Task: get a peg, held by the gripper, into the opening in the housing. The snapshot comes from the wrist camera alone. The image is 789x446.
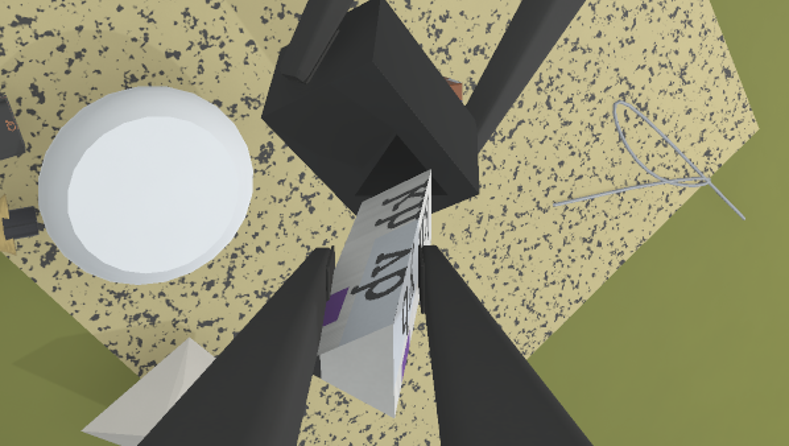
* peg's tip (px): (408, 204)
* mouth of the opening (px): (399, 176)
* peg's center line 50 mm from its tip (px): (369, 340)
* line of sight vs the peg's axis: 28°
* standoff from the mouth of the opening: 8.5 mm
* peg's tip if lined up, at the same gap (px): (398, 202)
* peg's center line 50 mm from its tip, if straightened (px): (397, 407)
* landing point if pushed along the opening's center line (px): (409, 178)
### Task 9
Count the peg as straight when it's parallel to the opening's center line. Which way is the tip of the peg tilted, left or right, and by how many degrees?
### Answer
Right, 6 degrees
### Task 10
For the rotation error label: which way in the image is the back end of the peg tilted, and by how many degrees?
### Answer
Left, 6°
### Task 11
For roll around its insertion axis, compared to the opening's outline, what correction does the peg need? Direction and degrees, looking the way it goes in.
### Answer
Counterclockwise 31°
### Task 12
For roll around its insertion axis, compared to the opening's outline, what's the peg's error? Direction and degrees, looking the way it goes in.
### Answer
Clockwise 31°
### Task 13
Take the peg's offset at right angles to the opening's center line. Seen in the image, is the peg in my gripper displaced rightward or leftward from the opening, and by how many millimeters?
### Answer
Rightward, 2.3 mm
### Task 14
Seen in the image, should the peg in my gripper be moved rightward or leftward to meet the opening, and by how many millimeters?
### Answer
Leftward, 2.3 mm
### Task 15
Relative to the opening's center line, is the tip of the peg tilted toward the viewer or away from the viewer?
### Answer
away
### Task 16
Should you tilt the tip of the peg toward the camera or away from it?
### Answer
toward
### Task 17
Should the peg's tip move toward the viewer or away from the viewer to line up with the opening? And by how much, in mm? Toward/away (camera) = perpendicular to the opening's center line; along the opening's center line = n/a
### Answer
toward, 0.6 mm
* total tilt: 20°
